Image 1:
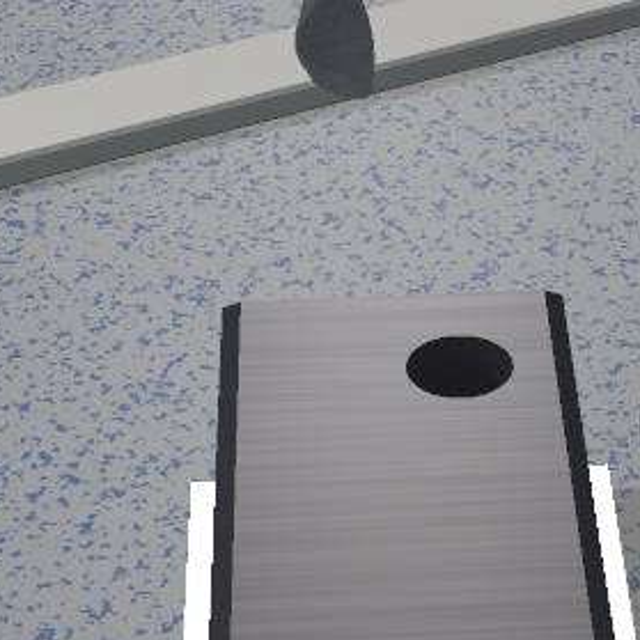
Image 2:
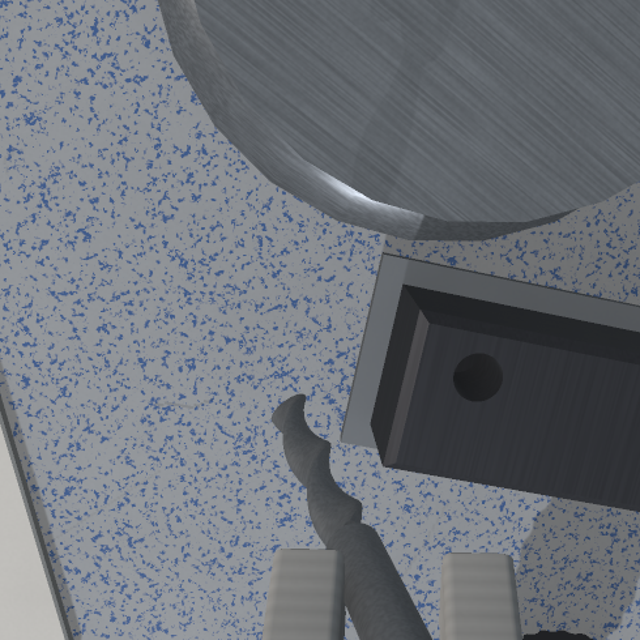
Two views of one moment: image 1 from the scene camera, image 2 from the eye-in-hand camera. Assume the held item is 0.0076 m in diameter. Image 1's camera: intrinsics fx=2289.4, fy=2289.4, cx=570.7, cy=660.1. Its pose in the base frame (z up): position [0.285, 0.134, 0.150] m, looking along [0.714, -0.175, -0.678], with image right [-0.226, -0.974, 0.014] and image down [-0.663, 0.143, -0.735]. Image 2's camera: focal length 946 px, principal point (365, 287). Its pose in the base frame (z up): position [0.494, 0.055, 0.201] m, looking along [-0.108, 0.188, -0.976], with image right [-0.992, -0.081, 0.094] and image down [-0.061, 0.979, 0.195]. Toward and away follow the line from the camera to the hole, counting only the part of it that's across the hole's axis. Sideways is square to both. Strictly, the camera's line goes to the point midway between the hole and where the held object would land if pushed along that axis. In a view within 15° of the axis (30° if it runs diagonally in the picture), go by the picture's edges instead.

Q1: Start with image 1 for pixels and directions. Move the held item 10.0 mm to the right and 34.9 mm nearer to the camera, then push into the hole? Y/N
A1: No. Tilt the held item's tail end 4 degrees to the right and 11 degrees further from the camera, pivoting on its leading end. Then make that move, and guide it straight in.
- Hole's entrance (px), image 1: (459, 366)
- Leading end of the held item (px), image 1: (339, 81)
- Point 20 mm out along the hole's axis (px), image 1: (455, 170)
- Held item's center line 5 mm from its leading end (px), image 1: (333, 40)
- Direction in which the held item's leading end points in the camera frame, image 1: [0.04, 0.58, 0.81]
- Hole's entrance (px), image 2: (478, 377)
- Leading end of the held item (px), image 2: (288, 408)
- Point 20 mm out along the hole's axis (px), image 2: (502, 411)
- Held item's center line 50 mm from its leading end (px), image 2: (362, 568)
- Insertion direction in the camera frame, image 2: [-0.09, -0.20, 0.98]
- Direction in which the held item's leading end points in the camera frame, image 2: [-0.27, -0.30, 0.92]
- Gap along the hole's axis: 9.6 mm
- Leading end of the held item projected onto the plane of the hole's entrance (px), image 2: (288, 392)
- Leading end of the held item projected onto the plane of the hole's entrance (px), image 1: (345, 168)
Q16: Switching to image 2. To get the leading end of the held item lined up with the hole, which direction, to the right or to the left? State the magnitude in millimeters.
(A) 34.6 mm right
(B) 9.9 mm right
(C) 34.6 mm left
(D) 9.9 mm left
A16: A
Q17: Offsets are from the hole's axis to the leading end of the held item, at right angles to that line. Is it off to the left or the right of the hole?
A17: left
